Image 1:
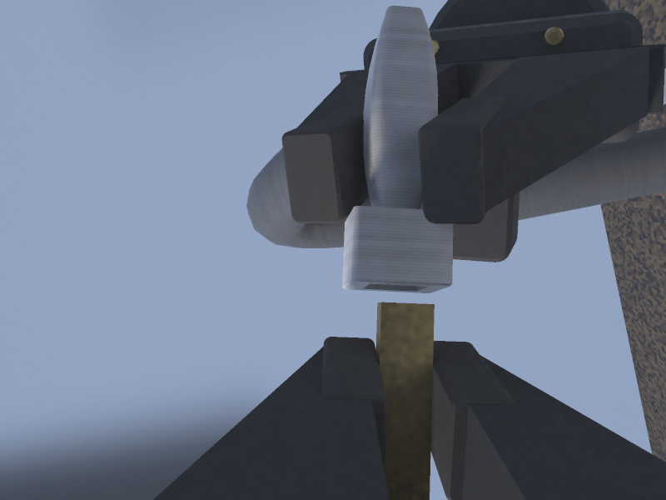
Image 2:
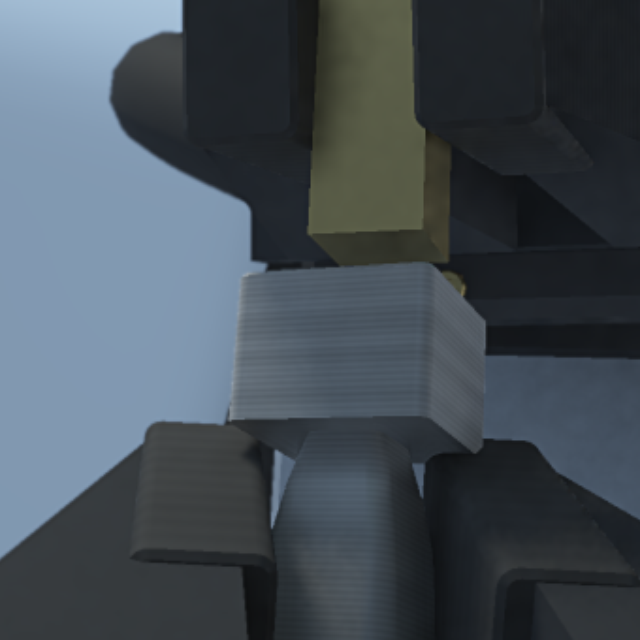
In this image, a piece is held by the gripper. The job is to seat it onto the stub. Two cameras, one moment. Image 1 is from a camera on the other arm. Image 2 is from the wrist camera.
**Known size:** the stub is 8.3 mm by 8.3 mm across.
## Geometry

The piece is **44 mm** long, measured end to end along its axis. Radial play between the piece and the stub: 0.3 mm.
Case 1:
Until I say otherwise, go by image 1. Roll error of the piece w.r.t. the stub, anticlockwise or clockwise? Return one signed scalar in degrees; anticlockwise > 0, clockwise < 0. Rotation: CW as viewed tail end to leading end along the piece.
4
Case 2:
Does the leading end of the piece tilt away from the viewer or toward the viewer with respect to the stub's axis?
Toward
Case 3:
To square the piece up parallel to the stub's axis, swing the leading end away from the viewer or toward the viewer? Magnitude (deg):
Away, 3 degrees
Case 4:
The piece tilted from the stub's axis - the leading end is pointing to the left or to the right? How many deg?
0 degrees
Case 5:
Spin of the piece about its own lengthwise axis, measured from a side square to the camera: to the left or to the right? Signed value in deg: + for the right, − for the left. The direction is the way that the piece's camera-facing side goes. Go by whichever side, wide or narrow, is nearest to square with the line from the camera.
10
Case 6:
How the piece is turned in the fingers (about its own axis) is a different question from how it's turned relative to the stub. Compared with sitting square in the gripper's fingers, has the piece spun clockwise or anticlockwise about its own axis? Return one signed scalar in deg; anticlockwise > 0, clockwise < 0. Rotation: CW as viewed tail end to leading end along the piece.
27
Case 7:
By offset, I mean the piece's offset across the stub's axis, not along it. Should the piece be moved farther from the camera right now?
Yes
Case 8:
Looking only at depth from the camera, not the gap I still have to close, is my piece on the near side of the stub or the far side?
It's on the near side.
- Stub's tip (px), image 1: (404, 303)
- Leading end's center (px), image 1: (394, 287)
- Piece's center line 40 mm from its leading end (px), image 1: (400, 42)
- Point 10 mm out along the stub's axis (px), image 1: (406, 241)
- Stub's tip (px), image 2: (379, 248)
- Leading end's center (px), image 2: (366, 297)
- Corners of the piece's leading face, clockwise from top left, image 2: (235, 272), (432, 259), (489, 321), (309, 330)
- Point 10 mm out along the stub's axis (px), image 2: (374, 385)
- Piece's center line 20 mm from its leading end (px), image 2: (352, 568)
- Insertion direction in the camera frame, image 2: [0.06, -0.95, 0.30]
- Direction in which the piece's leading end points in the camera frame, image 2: [0.08, -0.93, 0.35]
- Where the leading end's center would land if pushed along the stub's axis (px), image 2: (367, 268)
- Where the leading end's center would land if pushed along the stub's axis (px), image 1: (393, 302)
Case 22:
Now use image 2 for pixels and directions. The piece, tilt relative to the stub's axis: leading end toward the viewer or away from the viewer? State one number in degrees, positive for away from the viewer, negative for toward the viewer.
3
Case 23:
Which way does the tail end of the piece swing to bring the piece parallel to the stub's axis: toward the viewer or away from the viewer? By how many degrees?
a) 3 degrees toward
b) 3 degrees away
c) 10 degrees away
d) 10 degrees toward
b
